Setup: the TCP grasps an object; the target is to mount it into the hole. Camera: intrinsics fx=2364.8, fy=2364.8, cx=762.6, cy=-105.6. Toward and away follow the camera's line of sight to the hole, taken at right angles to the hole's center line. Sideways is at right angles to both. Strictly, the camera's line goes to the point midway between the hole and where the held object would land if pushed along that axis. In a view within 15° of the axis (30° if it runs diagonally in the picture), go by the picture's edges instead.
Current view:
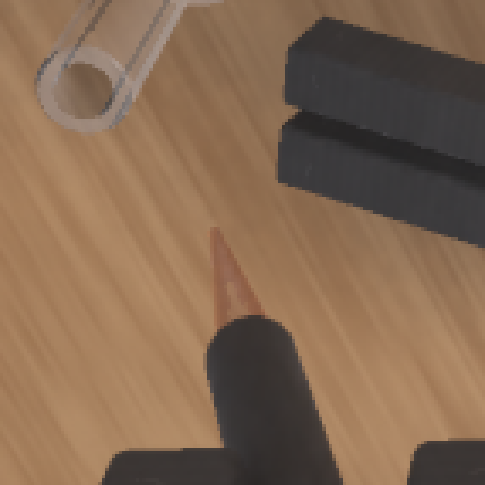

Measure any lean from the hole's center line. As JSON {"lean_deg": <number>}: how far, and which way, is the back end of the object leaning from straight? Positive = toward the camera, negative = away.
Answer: {"lean_deg": 17}
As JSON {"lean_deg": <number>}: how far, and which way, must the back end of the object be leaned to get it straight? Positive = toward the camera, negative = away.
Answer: {"lean_deg": -17}
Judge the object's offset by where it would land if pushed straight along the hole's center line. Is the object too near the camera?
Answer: No
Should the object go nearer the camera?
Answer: Yes
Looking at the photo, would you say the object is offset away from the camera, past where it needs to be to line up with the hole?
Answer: Yes
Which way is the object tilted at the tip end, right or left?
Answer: Left
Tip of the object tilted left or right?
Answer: Left
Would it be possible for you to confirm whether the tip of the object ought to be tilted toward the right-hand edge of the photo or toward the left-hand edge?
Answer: It ought to be tilted toward the right-hand edge.
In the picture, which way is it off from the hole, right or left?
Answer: right
